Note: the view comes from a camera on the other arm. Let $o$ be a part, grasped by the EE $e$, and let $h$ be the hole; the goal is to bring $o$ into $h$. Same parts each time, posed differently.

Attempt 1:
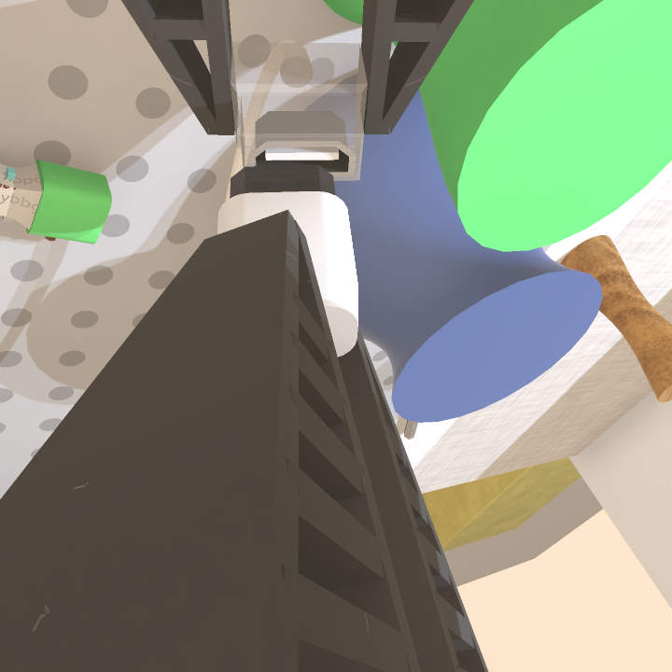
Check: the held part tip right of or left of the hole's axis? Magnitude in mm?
3.1 mm left

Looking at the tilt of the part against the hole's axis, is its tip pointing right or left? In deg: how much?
0 degrees

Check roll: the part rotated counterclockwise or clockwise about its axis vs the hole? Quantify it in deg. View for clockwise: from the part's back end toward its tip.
1 degree counterclockwise
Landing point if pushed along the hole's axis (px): [280, 135]
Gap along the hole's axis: 9.6 mm

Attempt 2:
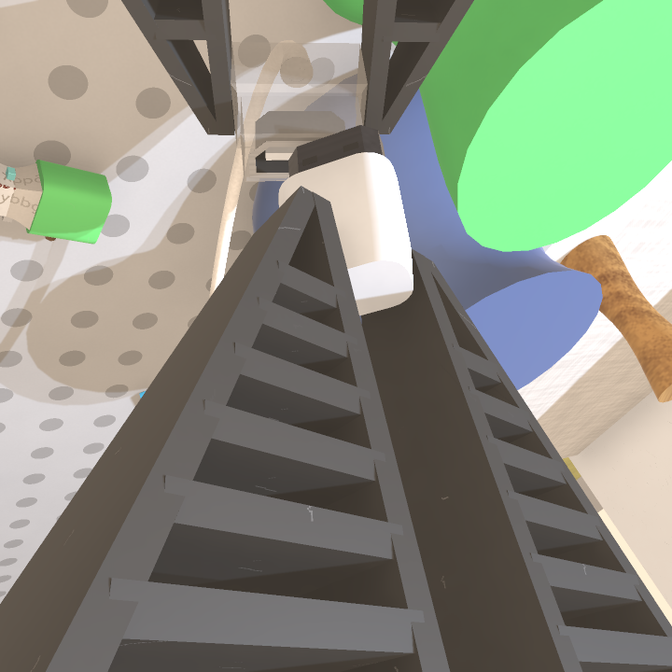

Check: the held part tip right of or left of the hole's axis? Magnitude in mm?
4.8 mm right

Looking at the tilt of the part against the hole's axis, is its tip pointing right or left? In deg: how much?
0 degrees

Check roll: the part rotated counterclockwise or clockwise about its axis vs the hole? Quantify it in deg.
22 degrees counterclockwise
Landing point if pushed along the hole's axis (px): [332, 141]
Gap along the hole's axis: 1.3 mm

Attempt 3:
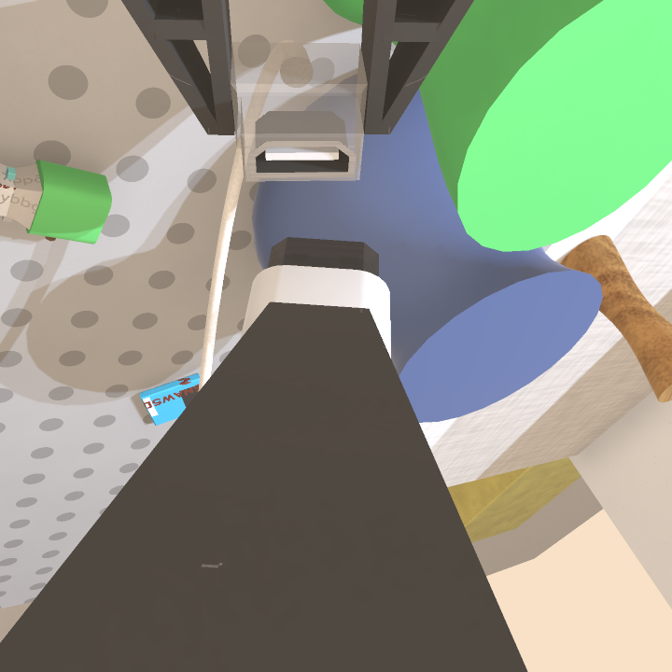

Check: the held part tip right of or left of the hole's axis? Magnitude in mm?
2.2 mm right

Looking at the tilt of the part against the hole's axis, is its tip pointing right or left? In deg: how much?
7 degrees right

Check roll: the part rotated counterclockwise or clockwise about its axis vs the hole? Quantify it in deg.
0 degrees
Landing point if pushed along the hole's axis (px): [316, 151]
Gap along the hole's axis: 21.2 mm

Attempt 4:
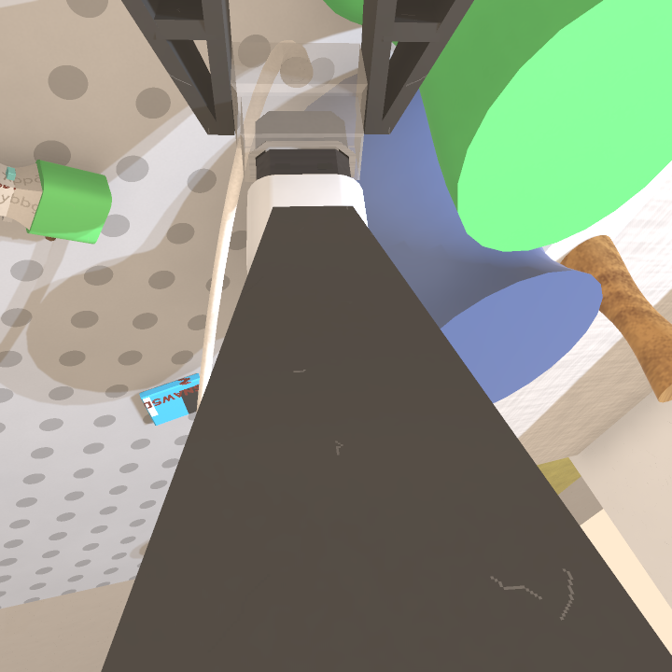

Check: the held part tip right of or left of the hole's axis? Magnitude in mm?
0.0 mm

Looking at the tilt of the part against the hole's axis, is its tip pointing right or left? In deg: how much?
0 degrees

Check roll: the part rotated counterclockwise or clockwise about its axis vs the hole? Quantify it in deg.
0 degrees
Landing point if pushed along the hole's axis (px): [302, 159]
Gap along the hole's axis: 0.2 mm

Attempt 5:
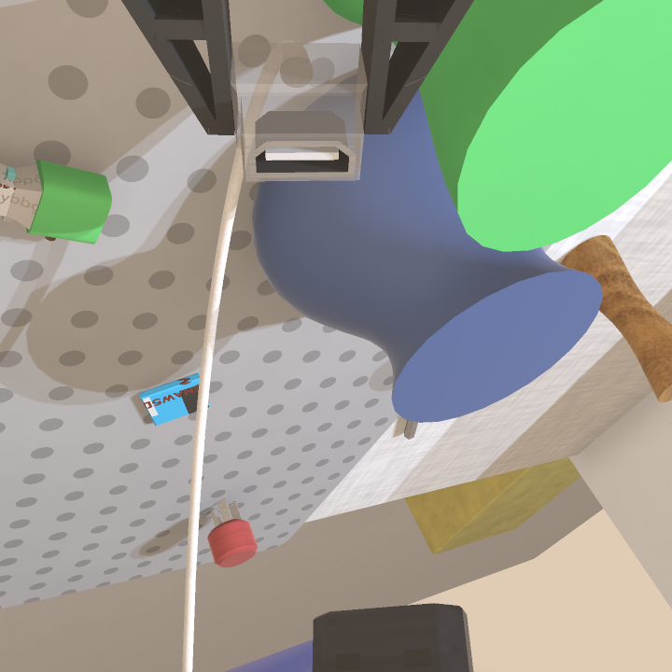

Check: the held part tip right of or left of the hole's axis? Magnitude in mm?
4.9 mm right

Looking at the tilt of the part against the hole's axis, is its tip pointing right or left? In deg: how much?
4 degrees right

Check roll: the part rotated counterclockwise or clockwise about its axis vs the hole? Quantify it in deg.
21 degrees counterclockwise
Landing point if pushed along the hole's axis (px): [334, 159]
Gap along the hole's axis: 65.4 mm

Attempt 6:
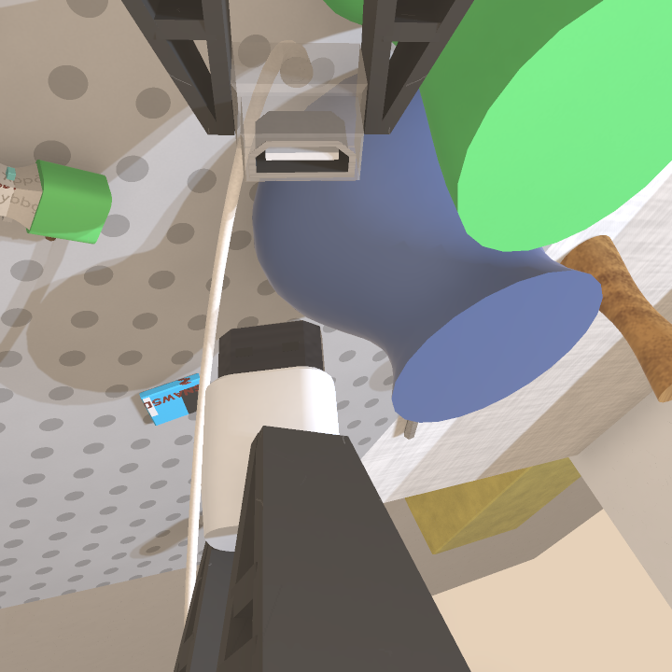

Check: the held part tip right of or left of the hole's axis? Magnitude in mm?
5.7 mm left

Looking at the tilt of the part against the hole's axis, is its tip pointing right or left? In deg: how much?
0 degrees

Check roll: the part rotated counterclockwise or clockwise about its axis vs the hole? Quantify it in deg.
8 degrees counterclockwise
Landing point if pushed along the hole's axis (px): [268, 203]
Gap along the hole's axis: 26.4 mm

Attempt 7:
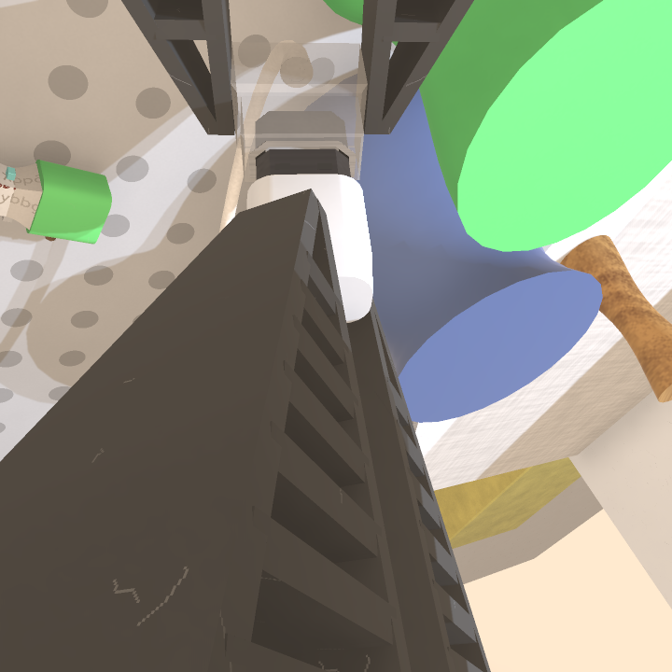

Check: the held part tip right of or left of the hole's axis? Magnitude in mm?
0.0 mm

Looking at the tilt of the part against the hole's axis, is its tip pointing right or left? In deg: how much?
0 degrees

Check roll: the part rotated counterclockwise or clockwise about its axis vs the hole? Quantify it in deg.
0 degrees
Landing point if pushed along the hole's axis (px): [302, 159]
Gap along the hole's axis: 0.2 mm

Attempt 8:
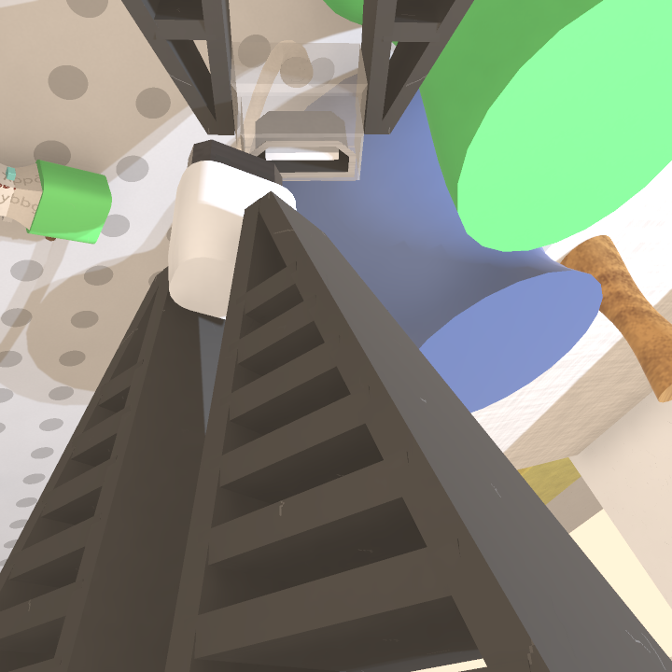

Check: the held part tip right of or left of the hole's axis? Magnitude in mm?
9.7 mm left

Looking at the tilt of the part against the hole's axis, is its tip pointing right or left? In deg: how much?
0 degrees

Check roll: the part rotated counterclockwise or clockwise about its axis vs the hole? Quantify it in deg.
25 degrees clockwise
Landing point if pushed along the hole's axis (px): [238, 160]
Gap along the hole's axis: 0.4 mm
